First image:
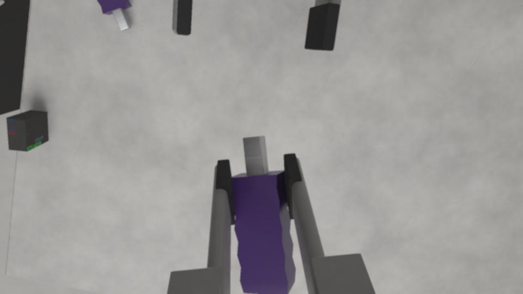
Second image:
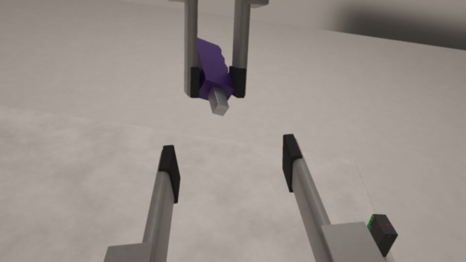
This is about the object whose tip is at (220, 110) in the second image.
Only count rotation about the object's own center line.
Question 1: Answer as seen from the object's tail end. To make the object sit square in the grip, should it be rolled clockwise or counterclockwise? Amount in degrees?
Clockwise, 20°
